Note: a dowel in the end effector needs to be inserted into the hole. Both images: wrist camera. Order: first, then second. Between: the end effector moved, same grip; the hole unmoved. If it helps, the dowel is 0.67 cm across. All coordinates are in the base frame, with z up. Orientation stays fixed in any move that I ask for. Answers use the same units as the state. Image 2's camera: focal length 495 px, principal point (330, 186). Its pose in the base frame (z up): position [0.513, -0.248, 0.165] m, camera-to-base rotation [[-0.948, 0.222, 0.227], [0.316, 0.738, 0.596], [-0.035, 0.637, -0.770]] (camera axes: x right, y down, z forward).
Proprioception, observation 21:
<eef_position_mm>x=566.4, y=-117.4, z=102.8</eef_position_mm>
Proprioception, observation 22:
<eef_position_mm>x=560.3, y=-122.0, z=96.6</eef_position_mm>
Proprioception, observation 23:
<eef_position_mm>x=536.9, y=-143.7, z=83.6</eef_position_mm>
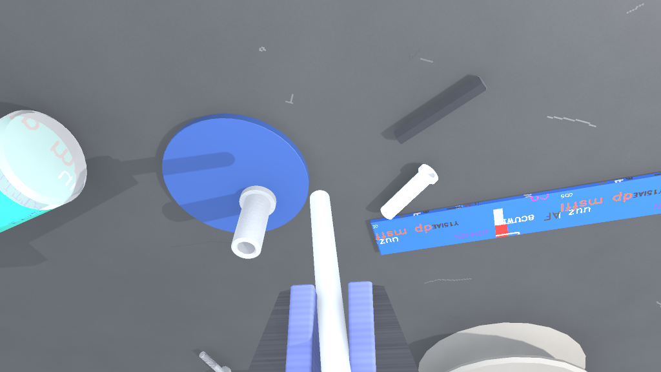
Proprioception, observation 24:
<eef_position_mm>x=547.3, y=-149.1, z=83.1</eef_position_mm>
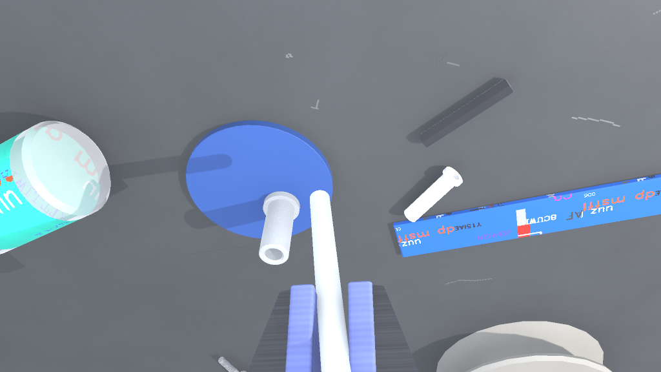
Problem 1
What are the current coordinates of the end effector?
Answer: x=547.3, y=-149.1, z=83.1
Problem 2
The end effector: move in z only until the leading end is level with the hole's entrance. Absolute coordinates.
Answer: x=547.3, y=-149.1, z=77.7
